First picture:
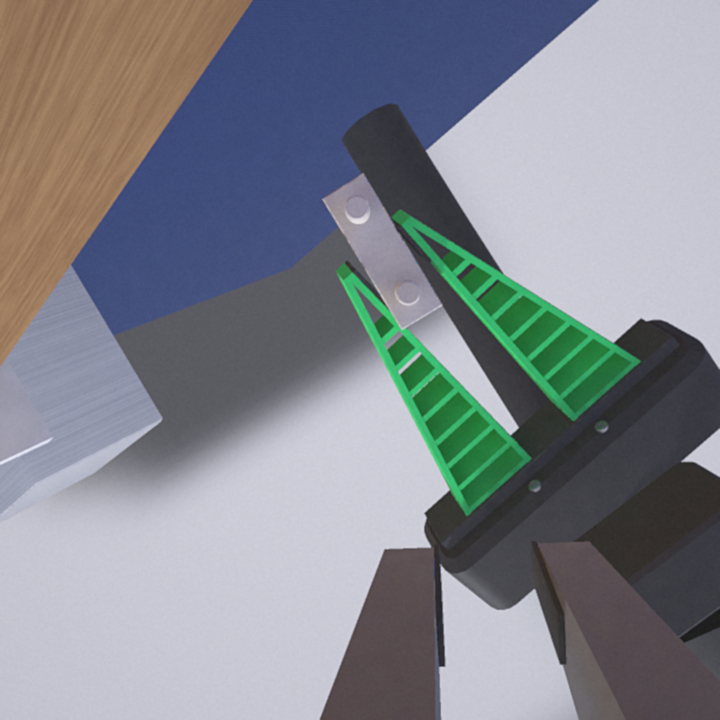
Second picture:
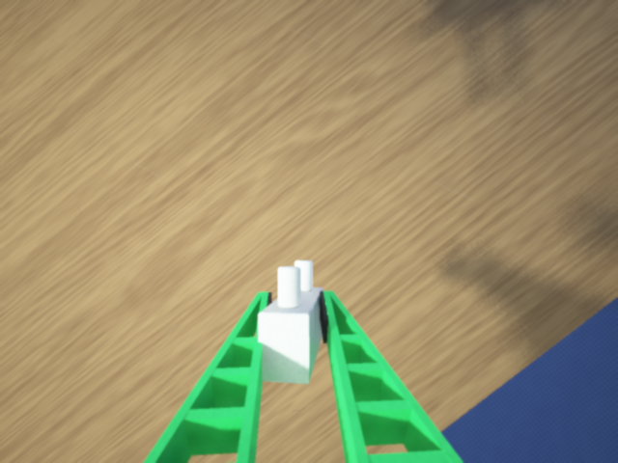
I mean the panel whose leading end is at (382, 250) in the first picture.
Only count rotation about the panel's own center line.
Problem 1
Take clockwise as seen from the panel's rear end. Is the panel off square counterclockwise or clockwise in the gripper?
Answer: counterclockwise

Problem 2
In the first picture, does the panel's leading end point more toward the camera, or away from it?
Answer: toward

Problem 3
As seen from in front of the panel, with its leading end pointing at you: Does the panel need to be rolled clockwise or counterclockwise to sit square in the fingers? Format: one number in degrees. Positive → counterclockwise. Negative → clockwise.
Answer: 12

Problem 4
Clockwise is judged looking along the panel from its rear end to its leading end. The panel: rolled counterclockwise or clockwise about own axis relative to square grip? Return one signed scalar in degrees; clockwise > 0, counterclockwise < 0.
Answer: -12

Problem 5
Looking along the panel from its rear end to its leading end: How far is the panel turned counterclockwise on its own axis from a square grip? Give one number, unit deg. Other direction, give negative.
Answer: 12
